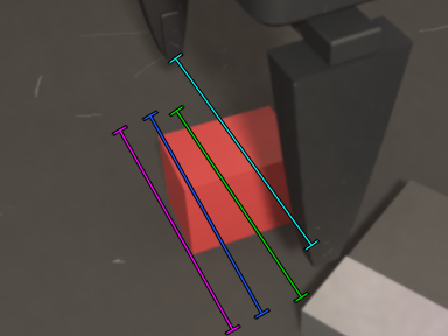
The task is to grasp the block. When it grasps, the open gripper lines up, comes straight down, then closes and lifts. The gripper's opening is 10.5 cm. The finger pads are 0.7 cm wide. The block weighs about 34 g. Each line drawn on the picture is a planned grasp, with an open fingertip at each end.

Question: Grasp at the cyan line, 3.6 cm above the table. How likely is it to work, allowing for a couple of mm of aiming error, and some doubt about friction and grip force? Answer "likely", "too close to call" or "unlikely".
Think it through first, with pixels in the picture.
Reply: Open fingertips: (175, 58) and (311, 245)
Way in: clear.
Between the pads: nothing. They close 0.4 cm short of it.
Answer: unlikely
